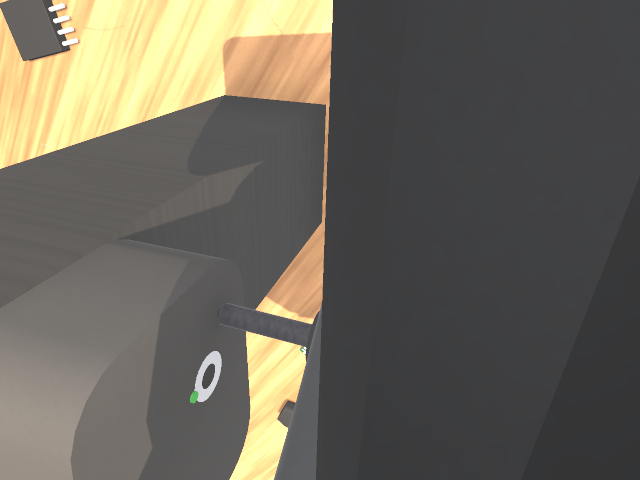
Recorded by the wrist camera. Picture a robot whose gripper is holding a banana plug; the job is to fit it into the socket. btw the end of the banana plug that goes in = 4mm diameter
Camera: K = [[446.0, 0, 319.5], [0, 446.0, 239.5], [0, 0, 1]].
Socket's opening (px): (208, 376)
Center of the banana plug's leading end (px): (220, 312)
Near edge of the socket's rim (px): (203, 375)
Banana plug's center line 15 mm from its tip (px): (298, 332)
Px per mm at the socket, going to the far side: 2.4
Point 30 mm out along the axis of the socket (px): (370, 421)
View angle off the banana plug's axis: 65°
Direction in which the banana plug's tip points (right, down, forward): [-0.95, -0.19, 0.25]
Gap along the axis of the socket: 0.2 mm
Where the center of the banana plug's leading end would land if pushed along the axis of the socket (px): (220, 312)
